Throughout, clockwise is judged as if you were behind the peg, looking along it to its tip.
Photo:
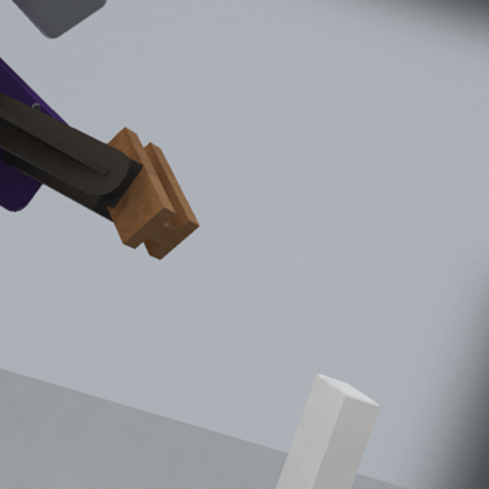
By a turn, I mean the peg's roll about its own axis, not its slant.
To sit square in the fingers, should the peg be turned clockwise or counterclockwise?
Counterclockwise

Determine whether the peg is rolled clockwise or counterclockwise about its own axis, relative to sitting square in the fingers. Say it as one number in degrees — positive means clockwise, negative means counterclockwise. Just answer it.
13
